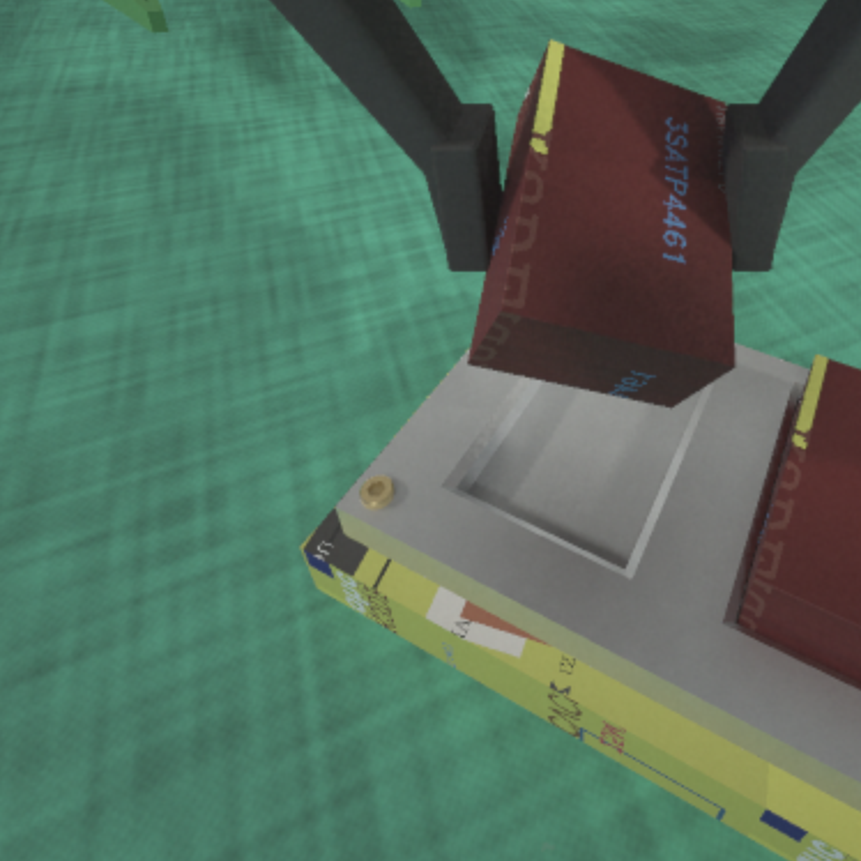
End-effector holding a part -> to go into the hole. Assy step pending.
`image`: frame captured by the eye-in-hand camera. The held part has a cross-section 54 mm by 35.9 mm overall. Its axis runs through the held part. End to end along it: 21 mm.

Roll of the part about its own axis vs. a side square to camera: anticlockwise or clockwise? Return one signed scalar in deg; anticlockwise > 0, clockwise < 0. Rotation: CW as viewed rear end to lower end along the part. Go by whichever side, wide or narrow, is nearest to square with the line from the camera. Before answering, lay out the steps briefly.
Across its lower end, its midline runs from (495, 223) to (674, 272)
Square to the camera, that would run from (511, 192) to (664, 306)
So it's rolled about 26° anticlockwise
Answer: 26
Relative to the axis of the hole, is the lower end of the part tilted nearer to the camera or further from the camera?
further
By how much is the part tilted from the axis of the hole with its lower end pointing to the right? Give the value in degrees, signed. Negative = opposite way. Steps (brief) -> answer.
Lower end at (588, 249)
20 mm back along its center line: (630, 192)
If it were straight, that would be at (592, 157)
The difference has a component of 39.8 px to the right
At about 5.98 px/mm, that's 39.8 / 5.98 = 6.7 mm
Its rear end leans asin(6.7 / 20) = 20° that way, so its lower end points to the left
Answer: -20
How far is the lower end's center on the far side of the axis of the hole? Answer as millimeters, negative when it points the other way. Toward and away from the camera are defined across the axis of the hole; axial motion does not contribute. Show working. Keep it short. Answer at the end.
Lower end at (588, 249), hole at (598, 414)
Gap along the axis ≈ 42.7 mm
Pushed straight in, it lands at (580, 396)
Its miss has a component of 16.8 px further from the camera
Scale that way ≈ 3.66 px/mm
Offset = 16.8 / 3.66 = 4.6 mm
Answer: 4.6
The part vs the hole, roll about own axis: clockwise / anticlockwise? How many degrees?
anticlockwise, 24°
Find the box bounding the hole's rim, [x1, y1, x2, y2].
[454, 309, 715, 564]
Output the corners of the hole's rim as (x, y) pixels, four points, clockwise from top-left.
(578, 309), (715, 359), (625, 564), (454, 482)
